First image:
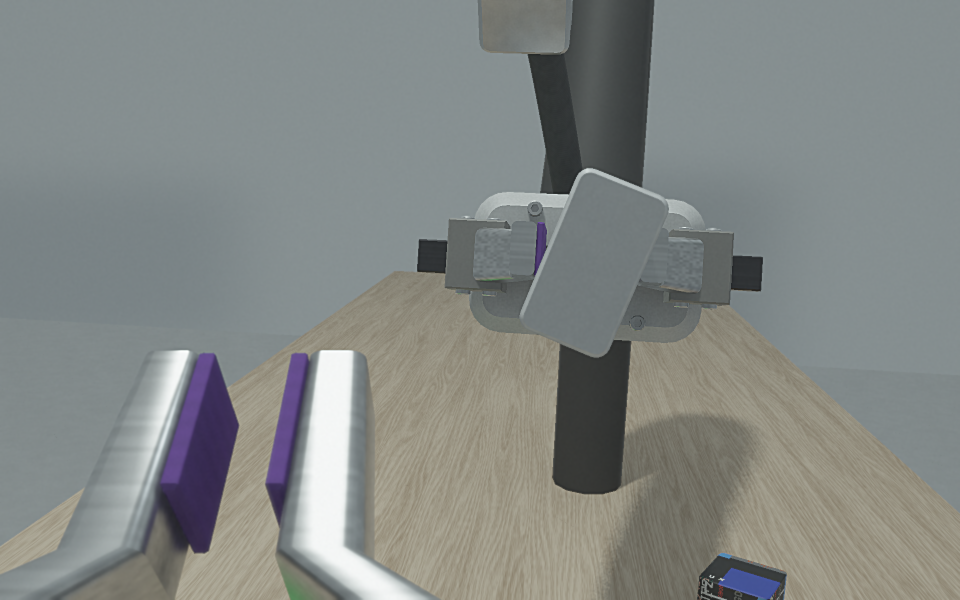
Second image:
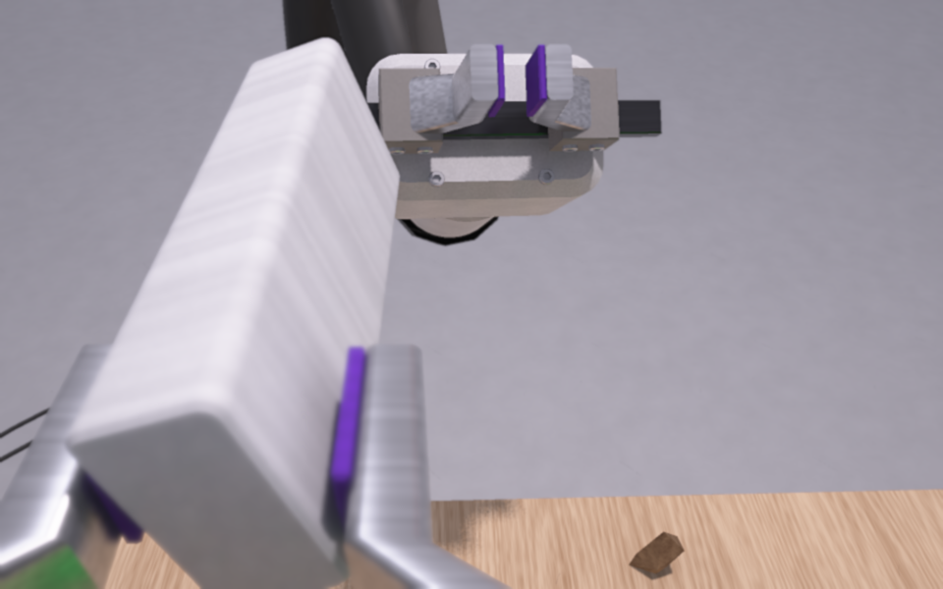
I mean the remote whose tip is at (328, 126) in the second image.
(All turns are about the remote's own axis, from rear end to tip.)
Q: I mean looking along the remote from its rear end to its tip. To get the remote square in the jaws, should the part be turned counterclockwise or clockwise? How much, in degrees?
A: clockwise, 19 degrees
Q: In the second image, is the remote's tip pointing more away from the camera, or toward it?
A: away
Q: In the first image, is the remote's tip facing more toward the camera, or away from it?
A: toward
